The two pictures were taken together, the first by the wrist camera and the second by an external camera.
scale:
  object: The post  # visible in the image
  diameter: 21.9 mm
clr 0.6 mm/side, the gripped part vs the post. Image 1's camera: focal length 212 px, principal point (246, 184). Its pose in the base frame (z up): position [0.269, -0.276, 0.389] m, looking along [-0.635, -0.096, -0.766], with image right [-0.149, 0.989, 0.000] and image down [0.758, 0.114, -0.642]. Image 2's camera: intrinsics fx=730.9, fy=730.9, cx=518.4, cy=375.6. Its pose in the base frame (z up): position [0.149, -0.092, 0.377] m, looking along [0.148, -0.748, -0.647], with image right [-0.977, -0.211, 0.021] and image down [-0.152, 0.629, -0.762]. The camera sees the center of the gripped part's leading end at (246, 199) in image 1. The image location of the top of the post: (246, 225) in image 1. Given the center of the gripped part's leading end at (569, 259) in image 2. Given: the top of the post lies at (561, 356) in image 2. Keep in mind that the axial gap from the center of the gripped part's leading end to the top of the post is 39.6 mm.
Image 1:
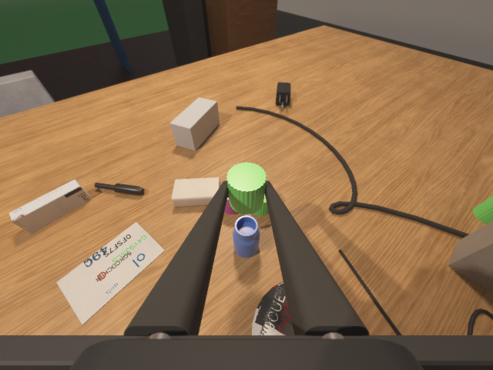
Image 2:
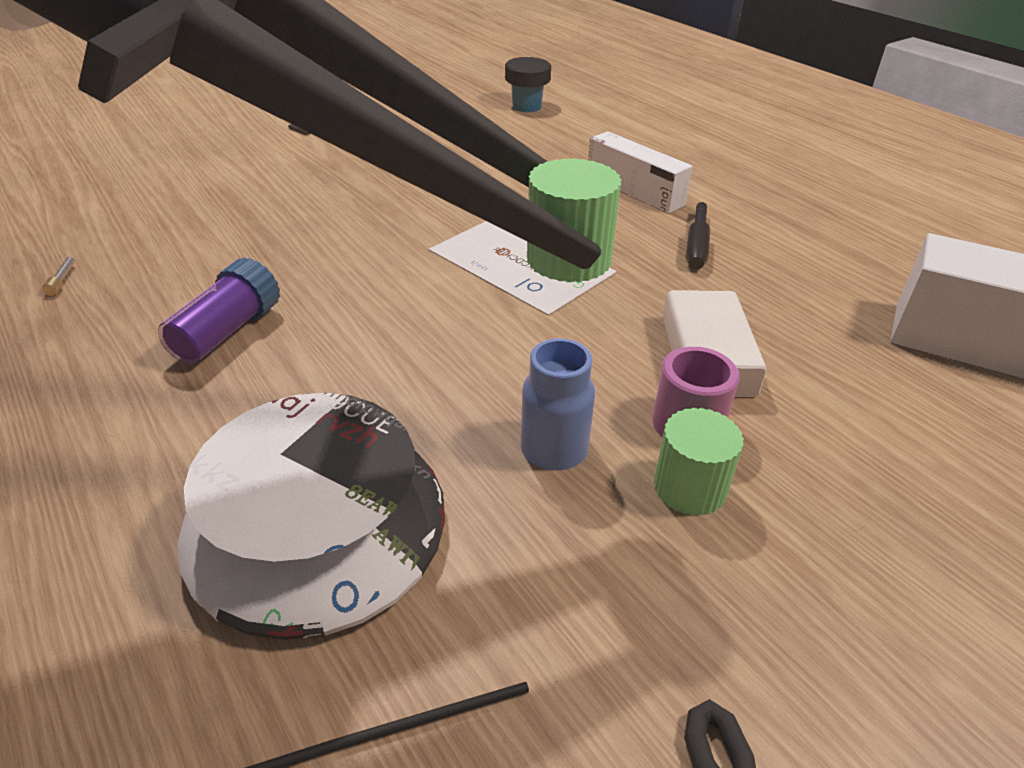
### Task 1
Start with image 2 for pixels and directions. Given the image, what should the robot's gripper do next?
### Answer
It's lined up and straight, so guide it straight on.
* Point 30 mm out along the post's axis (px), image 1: (246, 206)
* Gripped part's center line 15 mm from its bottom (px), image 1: (246, 187)
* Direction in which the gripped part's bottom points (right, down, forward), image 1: [0.00, 0.64, 0.77]
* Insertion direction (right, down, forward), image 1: [0.00, 0.64, 0.77]
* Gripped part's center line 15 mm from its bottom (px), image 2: (572, 216)
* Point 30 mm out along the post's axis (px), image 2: (566, 284)
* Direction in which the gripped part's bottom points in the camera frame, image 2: [-0.02, 0.76, 0.65]
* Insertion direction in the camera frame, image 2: [-0.02, 0.76, 0.65]
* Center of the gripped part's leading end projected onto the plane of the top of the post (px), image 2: (561, 356)
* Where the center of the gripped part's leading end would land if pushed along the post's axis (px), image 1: (246, 225)
